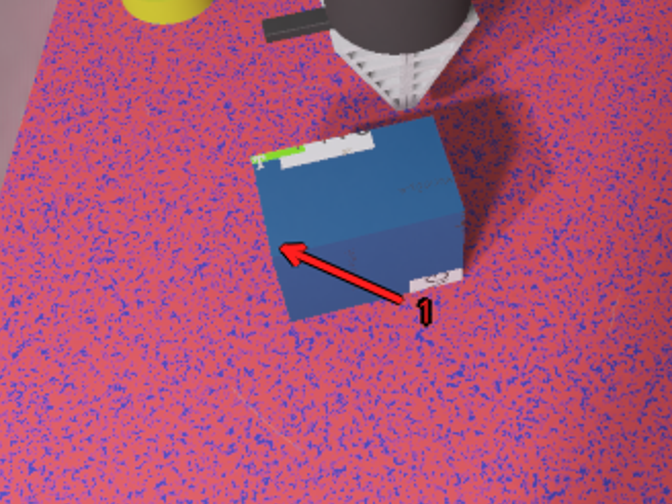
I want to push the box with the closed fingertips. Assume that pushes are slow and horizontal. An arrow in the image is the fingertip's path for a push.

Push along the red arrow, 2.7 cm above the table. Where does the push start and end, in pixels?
From (399, 299) to (284, 248)

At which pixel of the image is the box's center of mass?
(360, 220)

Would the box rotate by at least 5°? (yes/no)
yes
